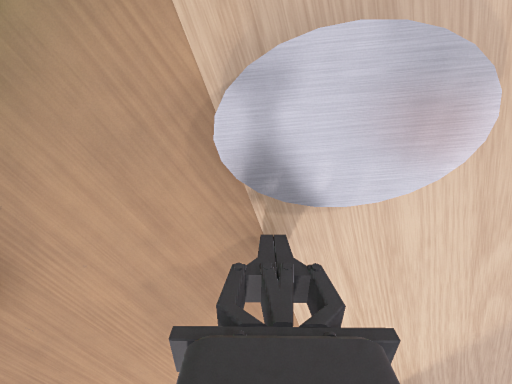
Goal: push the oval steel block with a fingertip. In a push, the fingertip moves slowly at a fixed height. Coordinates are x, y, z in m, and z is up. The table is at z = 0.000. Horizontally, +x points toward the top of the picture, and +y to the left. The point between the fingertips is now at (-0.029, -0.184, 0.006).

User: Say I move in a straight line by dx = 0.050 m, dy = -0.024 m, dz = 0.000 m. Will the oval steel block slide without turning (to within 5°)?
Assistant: Yes.

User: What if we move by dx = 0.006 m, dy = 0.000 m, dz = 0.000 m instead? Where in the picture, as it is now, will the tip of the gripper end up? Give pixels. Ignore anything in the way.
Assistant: (273, 239)
